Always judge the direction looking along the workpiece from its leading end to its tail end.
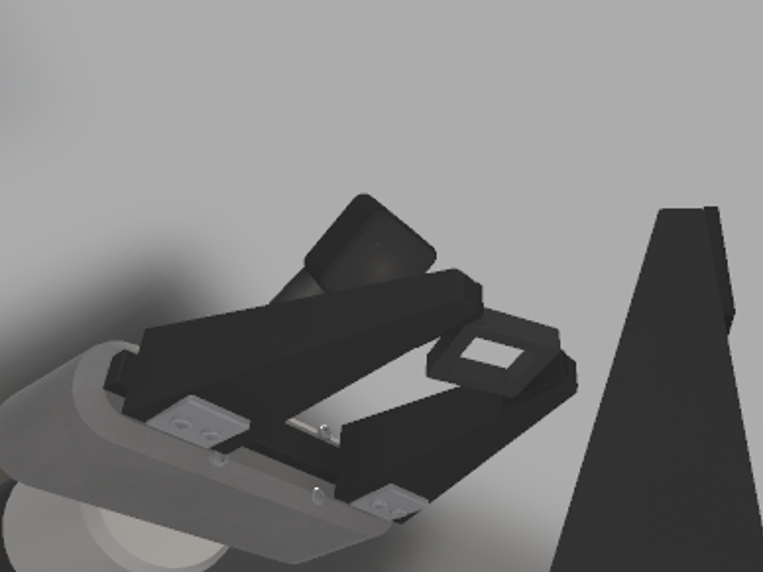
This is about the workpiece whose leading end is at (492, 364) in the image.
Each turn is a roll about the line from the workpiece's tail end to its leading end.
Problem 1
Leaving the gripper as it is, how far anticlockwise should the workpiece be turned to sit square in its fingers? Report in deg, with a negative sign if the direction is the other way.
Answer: -26.0
